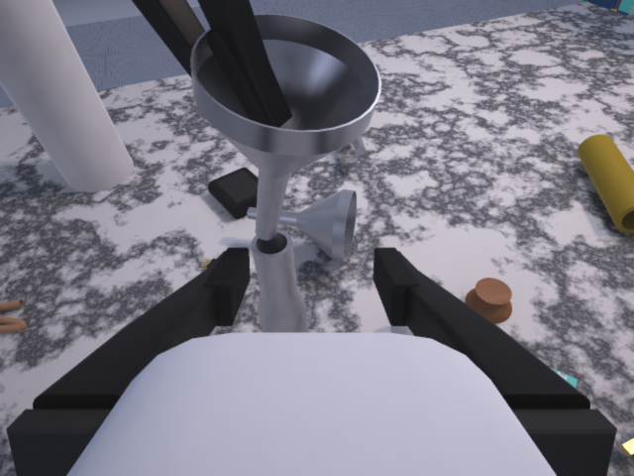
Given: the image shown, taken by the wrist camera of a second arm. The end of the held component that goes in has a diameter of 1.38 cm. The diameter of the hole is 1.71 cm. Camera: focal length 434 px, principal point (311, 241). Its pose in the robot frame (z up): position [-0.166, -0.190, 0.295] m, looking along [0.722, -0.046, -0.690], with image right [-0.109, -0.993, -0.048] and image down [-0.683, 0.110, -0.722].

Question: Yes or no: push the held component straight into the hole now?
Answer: No. Swing the held component's rear end 10 degrees to the left and 14 degrees away from the viewer, pivoting on its bottom. Shift the held component 2 mm to the right. Then guide it straight in.
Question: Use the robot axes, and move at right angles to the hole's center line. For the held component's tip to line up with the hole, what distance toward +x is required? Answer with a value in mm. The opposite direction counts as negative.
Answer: 1
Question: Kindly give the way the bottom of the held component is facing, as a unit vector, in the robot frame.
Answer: [0.22, 0.19, -0.96]
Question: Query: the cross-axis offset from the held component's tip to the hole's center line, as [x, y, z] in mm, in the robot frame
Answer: [0.5, -2.0, 0.0]
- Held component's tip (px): (265, 231)
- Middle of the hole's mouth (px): (271, 242)
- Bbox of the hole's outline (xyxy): [255, 232, 287, 254]
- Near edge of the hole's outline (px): (273, 253)
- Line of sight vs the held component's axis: 36 degrees
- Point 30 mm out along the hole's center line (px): (264, 198)
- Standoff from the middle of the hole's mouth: 9 mm
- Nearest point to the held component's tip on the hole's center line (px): (269, 230)
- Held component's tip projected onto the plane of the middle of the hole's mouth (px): (267, 243)
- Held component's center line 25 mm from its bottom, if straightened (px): (259, 193)
